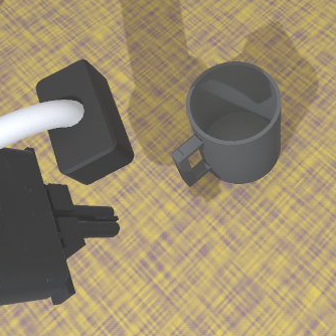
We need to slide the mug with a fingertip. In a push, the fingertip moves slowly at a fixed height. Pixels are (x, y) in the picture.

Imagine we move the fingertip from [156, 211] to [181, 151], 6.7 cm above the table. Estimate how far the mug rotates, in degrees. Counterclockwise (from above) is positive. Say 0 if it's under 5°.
-10
